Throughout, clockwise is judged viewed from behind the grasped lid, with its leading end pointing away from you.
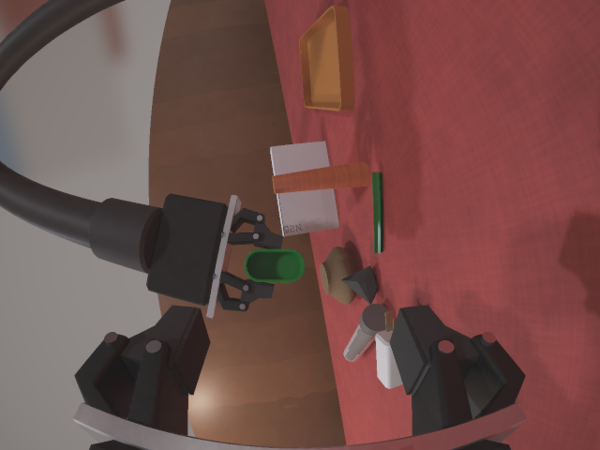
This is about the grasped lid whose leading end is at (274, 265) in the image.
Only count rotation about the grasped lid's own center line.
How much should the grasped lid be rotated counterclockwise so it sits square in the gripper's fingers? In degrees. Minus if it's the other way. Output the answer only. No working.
+11
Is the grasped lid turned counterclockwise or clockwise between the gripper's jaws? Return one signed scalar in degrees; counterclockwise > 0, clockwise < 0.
-11
